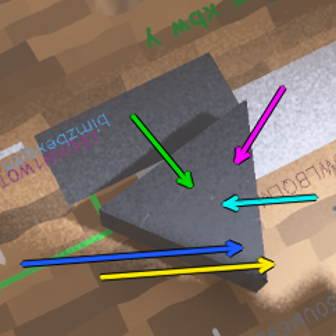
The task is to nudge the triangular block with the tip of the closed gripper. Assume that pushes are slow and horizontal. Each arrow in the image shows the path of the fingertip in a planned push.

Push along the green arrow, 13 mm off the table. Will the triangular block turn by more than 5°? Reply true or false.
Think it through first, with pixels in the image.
The push goes from (133, 116) to (190, 185).
In the image, it goes mostly down.
The center of mass is at (201, 204).
The push's line passes through the center of mass.
Pushing down, through the center of mass, slides it with almost no turn.
Answer: false
